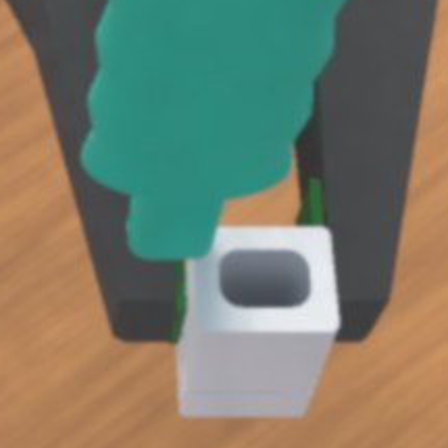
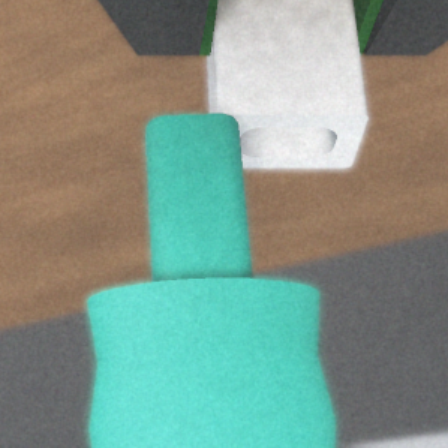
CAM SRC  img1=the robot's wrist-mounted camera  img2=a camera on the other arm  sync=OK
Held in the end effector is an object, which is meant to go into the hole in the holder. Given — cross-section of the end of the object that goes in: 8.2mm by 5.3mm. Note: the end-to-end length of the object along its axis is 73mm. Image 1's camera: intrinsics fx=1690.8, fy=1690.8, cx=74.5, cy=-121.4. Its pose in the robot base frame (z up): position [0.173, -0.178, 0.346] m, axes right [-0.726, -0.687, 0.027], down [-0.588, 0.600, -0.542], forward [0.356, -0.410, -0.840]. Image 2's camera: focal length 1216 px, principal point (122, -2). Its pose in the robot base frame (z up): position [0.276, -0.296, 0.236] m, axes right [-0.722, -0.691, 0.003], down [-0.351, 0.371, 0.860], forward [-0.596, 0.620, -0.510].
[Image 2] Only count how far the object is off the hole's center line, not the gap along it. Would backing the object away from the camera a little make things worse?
No
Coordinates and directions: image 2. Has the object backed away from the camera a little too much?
No
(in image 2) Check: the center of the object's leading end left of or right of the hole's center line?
left
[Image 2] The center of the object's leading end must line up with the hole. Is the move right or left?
right
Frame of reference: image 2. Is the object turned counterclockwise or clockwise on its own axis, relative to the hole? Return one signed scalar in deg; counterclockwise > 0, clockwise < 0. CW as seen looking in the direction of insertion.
0.0
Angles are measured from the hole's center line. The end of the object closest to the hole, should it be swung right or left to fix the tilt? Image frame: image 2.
It should be swung right.
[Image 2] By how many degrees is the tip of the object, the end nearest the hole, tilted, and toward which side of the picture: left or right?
1.8° to the left
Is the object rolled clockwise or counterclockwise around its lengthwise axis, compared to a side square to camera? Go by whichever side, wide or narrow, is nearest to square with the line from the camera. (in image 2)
clockwise
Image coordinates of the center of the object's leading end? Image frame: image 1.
(169, 234)
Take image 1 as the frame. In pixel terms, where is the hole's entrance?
(264, 278)
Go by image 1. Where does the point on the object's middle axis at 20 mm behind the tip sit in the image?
(192, 135)
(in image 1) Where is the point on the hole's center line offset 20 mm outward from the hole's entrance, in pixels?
(291, 183)
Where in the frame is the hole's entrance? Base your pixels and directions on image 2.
(287, 142)
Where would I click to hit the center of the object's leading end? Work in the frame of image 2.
(191, 128)
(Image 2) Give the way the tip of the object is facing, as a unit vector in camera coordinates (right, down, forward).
[-0.03, -0.82, 0.57]
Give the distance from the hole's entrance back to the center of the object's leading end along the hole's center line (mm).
1
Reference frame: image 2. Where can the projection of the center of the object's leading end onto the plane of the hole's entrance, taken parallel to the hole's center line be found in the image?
(191, 121)
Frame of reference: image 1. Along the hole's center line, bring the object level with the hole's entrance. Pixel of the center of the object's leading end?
(169, 237)
